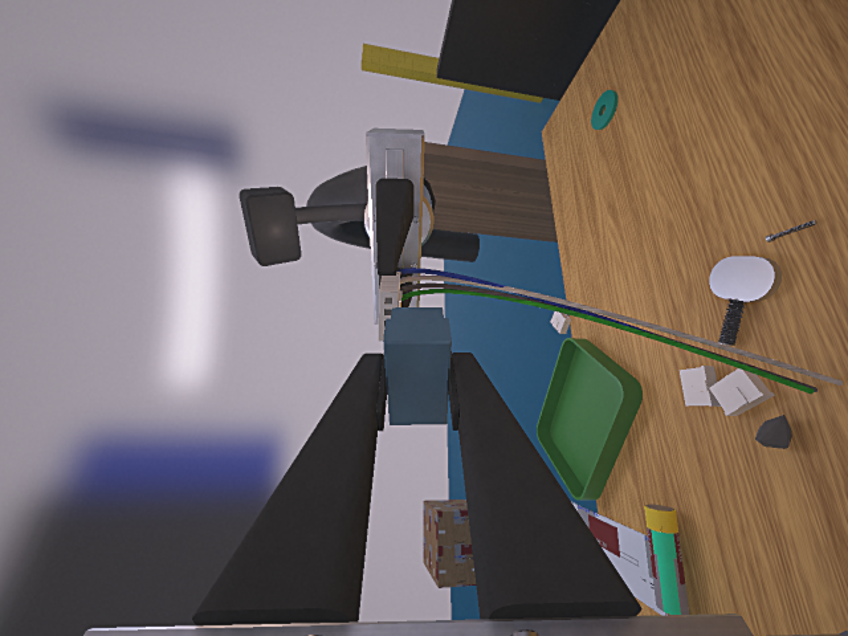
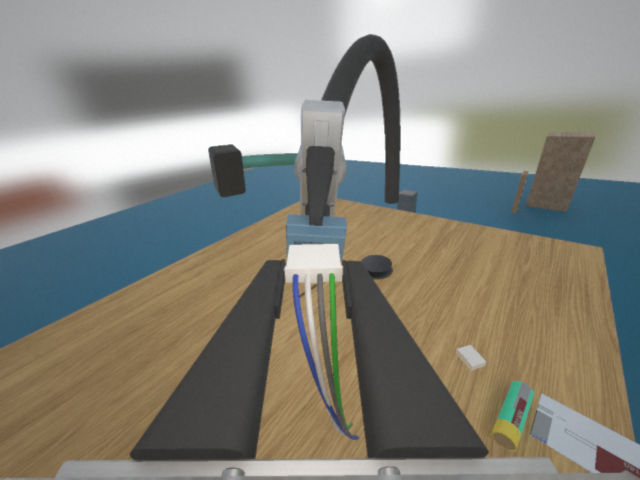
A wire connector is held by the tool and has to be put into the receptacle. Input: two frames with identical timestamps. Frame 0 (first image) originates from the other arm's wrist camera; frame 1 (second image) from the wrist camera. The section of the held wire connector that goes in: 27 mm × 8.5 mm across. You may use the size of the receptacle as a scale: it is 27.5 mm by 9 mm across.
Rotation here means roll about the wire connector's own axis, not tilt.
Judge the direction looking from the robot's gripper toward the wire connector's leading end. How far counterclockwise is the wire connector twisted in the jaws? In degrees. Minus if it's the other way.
2
